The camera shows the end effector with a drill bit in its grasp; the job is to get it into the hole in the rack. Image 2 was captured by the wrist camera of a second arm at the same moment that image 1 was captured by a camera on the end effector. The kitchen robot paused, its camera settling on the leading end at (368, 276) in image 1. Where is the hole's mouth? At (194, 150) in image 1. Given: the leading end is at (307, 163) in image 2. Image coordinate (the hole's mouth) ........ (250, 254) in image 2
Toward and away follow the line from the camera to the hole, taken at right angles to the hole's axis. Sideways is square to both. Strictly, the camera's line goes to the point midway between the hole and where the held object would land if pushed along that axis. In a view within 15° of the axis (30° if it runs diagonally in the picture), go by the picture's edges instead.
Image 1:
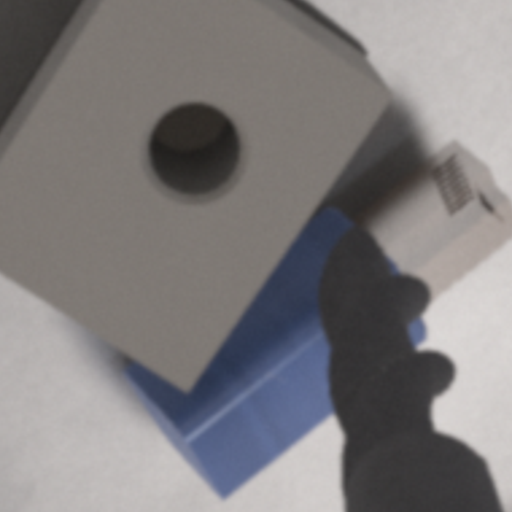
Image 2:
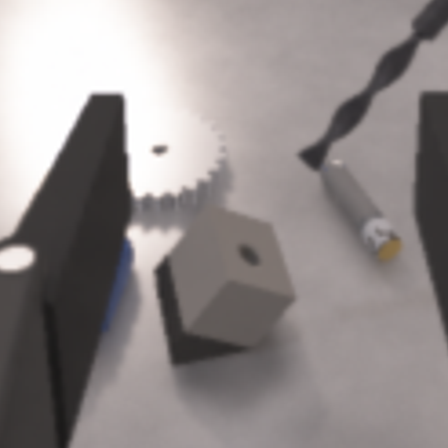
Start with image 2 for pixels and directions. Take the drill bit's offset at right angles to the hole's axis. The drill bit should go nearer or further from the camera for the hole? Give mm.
Further, 10.0 mm.
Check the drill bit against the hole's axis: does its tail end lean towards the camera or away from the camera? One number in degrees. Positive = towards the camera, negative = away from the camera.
-3
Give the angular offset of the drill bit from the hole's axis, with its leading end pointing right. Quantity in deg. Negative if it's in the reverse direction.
-1
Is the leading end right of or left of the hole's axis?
Left
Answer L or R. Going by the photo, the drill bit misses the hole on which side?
L
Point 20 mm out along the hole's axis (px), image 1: (203, 196)
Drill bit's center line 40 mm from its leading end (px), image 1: (406, 443)
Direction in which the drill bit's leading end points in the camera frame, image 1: [0.05, -0.37, 0.93]
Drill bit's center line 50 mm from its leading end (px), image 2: (422, 31)
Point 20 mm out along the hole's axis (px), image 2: (288, 210)
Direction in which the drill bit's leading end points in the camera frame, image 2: [-0.60, 0.73, 0.34]
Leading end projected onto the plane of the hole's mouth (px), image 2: (228, 258)
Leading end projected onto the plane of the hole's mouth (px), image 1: (318, 166)
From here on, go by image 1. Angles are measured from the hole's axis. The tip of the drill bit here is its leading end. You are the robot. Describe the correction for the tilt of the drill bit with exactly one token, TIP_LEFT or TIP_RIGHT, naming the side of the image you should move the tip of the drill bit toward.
TIP_LEFT
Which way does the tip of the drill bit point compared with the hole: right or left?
Right
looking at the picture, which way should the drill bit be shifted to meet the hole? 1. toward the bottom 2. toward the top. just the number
2
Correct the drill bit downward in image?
No
